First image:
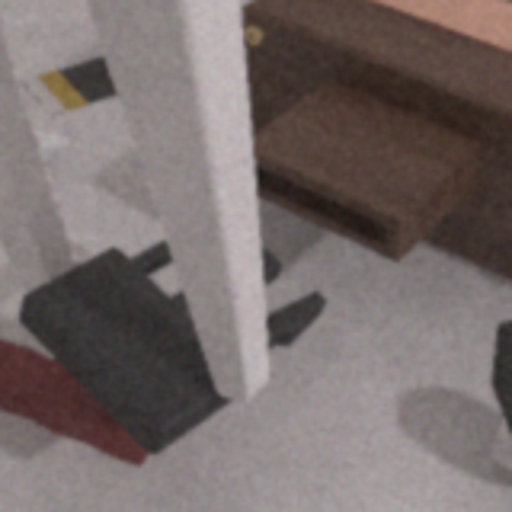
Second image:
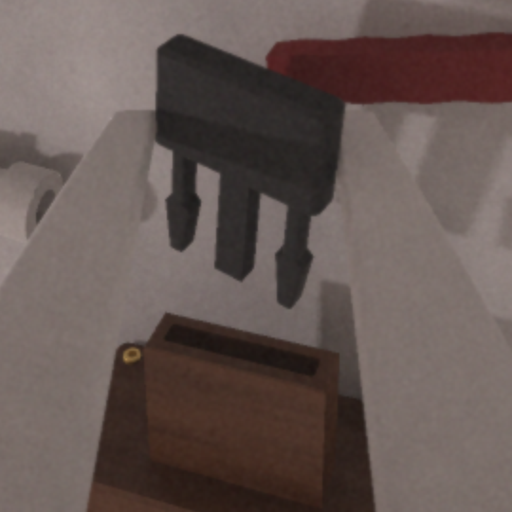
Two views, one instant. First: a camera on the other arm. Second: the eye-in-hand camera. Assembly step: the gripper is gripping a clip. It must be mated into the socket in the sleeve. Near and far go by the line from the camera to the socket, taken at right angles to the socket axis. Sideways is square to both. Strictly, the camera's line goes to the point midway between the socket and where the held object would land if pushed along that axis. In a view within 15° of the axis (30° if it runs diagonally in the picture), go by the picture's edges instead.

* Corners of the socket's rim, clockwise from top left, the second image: [172, 323], [321, 358], [314, 377], [162, 340]
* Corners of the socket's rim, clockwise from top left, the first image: [252, 163], [387, 226], [384, 246], [251, 183]
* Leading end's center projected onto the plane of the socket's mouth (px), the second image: [235, 342]
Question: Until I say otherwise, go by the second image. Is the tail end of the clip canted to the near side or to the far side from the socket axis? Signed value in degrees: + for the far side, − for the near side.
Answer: -6.5
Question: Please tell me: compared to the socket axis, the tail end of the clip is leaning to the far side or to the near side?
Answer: Near side
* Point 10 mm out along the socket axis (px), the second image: [240, 309]
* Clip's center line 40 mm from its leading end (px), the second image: [246, 101]
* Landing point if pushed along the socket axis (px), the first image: [323, 213]
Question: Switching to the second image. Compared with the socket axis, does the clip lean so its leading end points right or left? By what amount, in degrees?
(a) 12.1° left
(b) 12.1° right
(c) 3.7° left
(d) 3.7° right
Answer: c
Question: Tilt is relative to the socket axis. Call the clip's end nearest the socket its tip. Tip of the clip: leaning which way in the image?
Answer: Left
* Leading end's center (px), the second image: [234, 269]
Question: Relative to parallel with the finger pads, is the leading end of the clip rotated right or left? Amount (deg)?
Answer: Left, 3.9°
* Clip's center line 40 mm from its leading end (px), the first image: [112, 358]
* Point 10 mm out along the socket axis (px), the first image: [287, 229]
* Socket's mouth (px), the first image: [317, 204]
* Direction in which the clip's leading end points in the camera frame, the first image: [0.68, -0.42, 0.59]
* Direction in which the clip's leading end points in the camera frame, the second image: [-0.07, 0.87, 0.49]
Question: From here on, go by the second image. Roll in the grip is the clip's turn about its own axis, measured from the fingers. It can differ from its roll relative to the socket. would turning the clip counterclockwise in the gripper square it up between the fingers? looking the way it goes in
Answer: yes
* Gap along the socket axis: 18 mm
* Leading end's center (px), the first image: [269, 260]
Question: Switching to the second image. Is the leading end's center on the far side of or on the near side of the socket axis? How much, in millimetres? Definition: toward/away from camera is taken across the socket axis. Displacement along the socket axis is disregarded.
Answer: Far side, 2 mm
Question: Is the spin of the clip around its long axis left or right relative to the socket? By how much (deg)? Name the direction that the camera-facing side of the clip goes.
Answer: Left, 13.6°
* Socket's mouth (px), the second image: [241, 349]
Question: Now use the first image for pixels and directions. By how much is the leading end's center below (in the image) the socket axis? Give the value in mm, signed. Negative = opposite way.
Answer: 2
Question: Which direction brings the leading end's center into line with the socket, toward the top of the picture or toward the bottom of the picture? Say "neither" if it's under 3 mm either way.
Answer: neither
